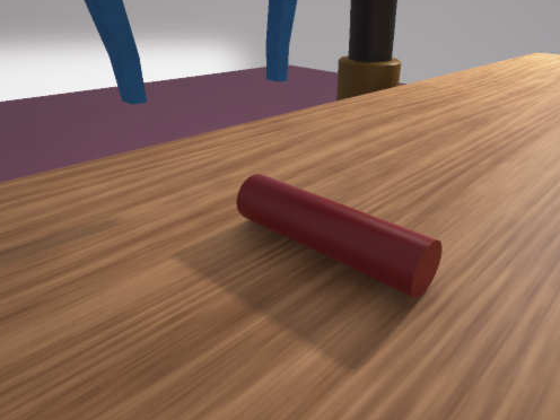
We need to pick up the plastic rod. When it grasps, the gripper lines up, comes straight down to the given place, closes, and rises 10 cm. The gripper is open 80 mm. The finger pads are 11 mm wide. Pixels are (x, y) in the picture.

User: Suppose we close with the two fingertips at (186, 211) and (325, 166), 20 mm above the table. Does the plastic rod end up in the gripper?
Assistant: No
